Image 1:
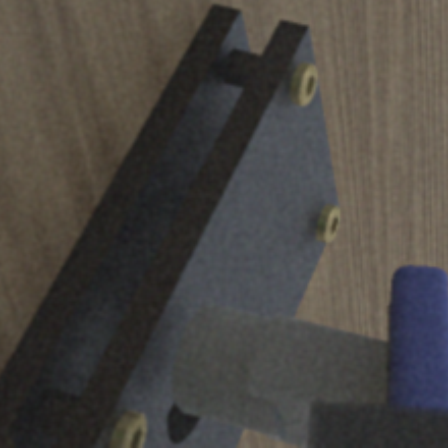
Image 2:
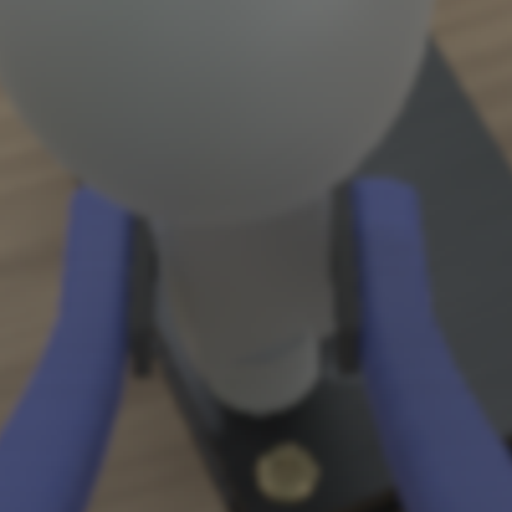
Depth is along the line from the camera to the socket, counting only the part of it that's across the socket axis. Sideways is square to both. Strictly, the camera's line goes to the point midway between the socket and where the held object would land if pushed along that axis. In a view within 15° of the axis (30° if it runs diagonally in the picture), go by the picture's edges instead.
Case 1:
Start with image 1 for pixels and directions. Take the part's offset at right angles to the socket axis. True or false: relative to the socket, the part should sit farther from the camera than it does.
True

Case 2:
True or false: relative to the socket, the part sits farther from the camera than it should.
False

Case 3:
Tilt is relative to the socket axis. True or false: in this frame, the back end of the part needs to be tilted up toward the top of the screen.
False

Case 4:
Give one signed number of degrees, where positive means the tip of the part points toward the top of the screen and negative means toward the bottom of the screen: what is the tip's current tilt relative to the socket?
-2.4

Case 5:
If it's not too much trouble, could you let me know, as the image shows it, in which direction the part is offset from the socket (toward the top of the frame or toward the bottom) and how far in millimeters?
Toward the top of the frame, 3.2 mm

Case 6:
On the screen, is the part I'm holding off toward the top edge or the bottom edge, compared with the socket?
top

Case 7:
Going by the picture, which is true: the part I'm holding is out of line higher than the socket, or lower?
higher

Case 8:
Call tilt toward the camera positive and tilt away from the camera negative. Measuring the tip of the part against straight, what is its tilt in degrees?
-2.9°

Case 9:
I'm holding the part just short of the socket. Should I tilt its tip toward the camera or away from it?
Toward the camera.
